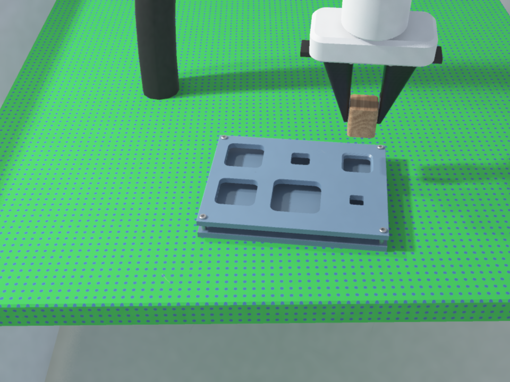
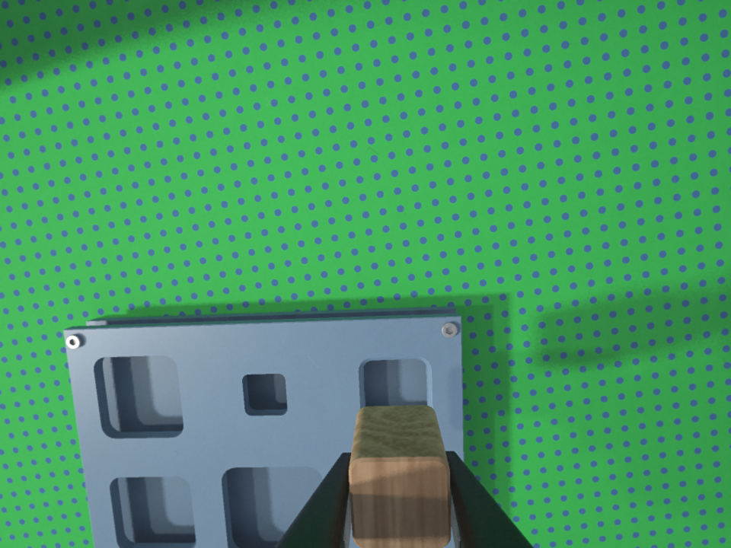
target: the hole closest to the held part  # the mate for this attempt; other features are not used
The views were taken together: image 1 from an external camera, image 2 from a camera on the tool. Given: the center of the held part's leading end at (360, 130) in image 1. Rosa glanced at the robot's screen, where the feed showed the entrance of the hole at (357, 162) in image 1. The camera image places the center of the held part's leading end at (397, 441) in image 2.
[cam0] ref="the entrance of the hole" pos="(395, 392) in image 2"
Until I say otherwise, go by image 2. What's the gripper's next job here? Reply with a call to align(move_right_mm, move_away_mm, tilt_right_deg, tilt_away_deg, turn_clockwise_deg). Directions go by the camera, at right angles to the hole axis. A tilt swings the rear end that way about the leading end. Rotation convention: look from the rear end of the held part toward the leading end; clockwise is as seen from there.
align(0.2, -0.4, 0, 0, 0)
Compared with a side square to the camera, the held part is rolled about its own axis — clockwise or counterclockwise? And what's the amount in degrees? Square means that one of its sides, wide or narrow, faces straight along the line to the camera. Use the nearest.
0°
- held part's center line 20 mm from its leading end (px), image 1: (362, 113)
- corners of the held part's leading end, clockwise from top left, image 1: (348, 121), (373, 123), (374, 138), (347, 136)
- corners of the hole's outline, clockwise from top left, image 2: (362, 362), (426, 360), (428, 421), (365, 422)
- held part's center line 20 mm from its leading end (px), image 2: (398, 476)
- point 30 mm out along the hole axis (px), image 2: (396, 424)
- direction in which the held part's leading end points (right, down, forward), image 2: [0.05, -0.13, 0.99]
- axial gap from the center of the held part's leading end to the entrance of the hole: 41.6 mm
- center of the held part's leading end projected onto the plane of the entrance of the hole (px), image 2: (395, 392)
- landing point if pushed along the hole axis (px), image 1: (357, 162)
